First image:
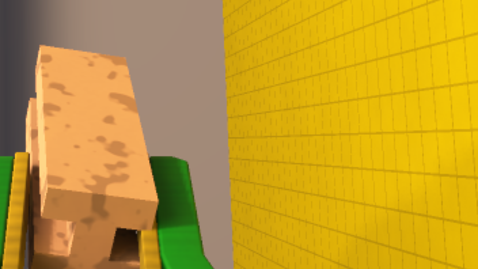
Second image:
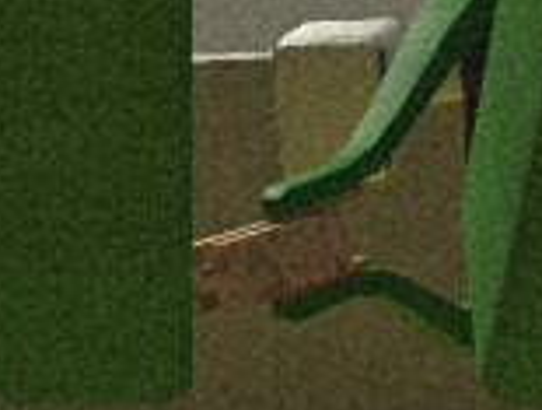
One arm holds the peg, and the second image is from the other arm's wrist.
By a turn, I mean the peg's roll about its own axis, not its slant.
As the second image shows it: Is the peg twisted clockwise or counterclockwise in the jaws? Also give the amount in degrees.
11 degrees counterclockwise

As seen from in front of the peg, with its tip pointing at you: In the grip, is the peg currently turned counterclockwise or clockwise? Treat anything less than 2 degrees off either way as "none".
counterclockwise
